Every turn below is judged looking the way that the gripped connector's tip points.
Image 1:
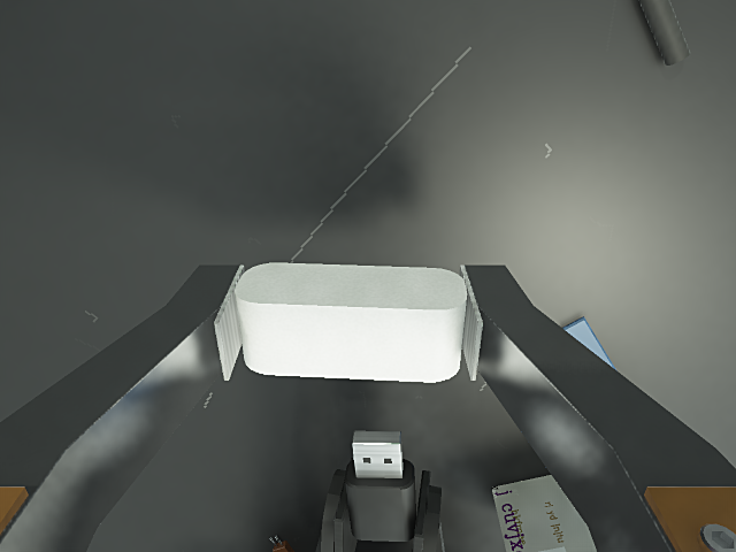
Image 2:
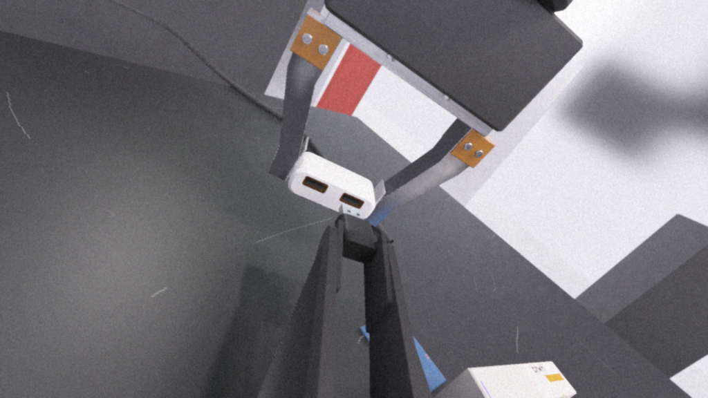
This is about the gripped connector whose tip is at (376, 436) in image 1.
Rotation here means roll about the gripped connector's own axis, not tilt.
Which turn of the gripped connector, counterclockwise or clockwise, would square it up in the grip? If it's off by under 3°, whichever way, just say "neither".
Counterclockwise

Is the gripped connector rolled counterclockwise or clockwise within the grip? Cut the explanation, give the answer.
Clockwise
